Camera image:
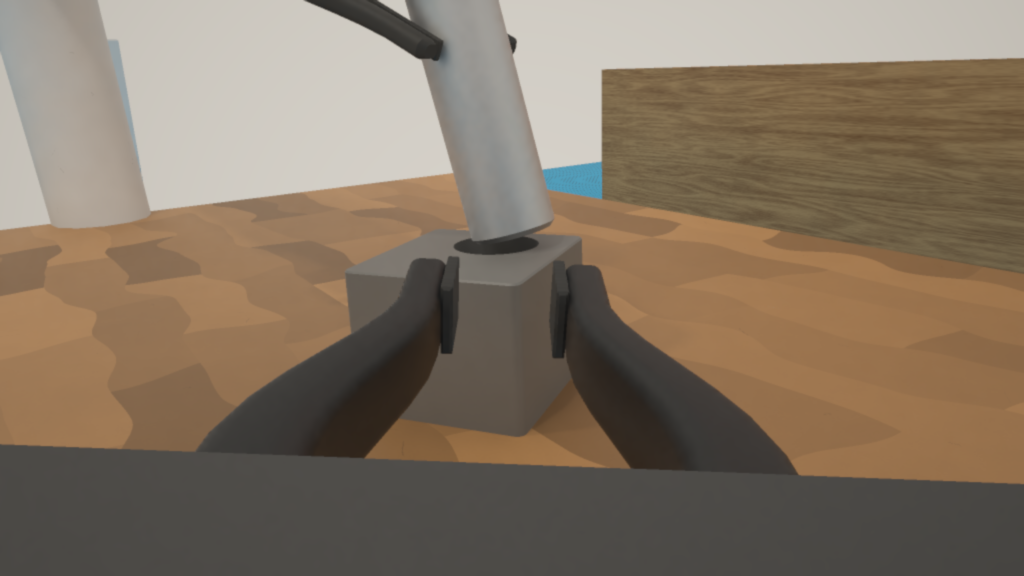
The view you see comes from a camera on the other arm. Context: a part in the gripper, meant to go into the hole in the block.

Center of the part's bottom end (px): (514, 234)
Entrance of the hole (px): (496, 244)
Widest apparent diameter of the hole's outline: 85 px
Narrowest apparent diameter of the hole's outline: 19 px
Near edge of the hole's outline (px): (495, 254)
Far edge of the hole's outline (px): (496, 235)
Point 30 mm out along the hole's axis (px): (492, 161)
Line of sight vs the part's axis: 83.3°
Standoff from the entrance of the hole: 3.9 mm
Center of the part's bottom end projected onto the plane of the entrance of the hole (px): (515, 244)
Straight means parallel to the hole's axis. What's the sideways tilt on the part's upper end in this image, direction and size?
Left, 12.8°
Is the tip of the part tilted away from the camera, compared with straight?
No
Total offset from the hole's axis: 7.0 mm
